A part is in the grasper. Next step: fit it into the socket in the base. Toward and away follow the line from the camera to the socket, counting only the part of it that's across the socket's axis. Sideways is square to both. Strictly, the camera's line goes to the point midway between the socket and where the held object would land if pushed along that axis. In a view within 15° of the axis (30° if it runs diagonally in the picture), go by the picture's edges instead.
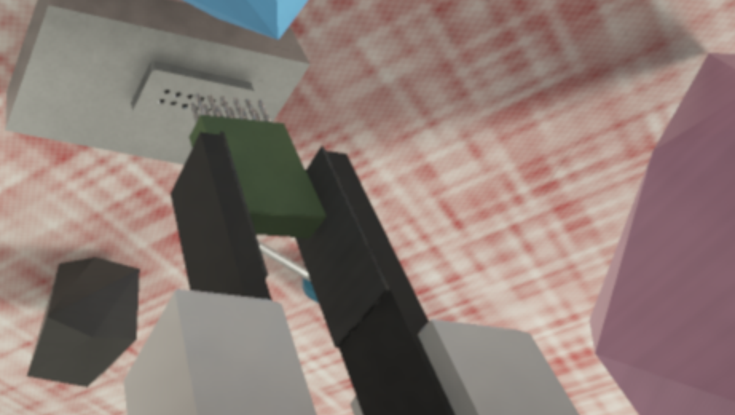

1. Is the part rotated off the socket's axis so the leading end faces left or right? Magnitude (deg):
1.3 degrees left
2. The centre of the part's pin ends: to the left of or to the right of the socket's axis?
right
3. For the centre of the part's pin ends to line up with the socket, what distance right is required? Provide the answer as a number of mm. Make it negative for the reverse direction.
-6.0
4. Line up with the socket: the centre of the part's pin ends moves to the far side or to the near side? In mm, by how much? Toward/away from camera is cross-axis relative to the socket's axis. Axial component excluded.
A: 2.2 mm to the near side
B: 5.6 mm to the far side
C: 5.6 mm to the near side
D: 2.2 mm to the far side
B
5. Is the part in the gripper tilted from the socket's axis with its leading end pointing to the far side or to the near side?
near side
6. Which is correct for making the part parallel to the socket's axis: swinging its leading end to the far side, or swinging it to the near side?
far side
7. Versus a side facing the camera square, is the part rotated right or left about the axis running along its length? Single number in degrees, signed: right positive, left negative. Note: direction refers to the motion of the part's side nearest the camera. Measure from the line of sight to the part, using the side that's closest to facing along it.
35.4
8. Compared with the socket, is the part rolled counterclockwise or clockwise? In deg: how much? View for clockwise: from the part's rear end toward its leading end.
3.9 degrees counterclockwise
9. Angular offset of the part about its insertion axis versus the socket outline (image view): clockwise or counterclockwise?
counterclockwise
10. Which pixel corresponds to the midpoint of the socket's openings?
[193, 102]
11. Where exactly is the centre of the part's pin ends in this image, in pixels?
[226, 103]
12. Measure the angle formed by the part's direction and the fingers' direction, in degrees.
4.5
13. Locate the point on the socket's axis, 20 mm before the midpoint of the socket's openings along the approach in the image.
[214, 177]
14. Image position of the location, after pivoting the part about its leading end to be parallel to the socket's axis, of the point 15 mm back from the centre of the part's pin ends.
[246, 162]
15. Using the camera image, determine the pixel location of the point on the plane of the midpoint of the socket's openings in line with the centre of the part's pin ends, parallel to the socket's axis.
[216, 75]
